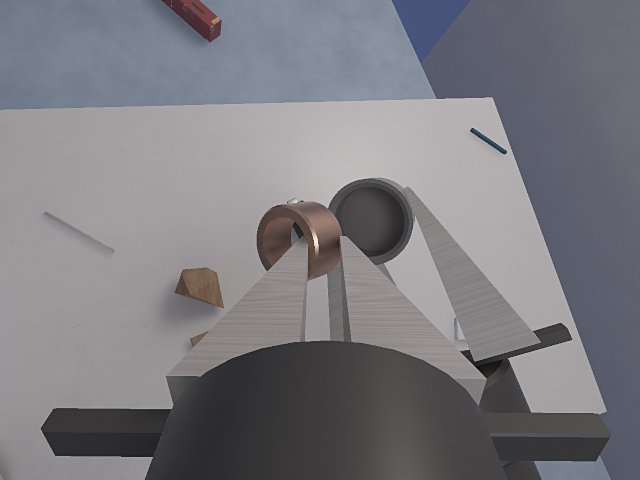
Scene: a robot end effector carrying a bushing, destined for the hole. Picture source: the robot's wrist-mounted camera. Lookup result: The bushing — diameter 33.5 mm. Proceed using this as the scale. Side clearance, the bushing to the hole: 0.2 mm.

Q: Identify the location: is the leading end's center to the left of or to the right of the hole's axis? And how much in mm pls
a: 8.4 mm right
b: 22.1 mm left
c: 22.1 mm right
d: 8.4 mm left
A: b
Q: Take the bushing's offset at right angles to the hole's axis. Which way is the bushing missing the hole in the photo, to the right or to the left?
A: It's missing it to the left.
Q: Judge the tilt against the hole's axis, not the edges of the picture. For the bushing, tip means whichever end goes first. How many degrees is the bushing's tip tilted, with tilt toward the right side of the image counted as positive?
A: 22°
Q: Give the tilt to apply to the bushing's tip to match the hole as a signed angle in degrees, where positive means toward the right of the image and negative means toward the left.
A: -22°
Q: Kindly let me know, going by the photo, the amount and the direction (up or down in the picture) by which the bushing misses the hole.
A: Down, 5.4 mm
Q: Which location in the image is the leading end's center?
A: [311, 239]
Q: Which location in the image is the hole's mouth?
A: [368, 222]
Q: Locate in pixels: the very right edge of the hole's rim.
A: [404, 224]
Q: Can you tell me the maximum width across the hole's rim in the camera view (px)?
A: 71
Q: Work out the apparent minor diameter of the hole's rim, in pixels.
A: 70
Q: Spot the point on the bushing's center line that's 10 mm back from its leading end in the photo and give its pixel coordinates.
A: [296, 242]
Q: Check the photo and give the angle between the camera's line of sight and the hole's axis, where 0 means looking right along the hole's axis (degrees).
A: 11
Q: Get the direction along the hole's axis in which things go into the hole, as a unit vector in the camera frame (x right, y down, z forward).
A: [0.25, -0.16, 0.95]
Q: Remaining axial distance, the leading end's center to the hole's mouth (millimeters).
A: Hard to tell when looking along the axis: about 4 to 25 mm. A look from the side would settle it.
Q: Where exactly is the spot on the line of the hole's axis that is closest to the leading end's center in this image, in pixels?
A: [361, 229]
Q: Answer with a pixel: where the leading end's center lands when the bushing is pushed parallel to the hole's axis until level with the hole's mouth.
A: [323, 232]
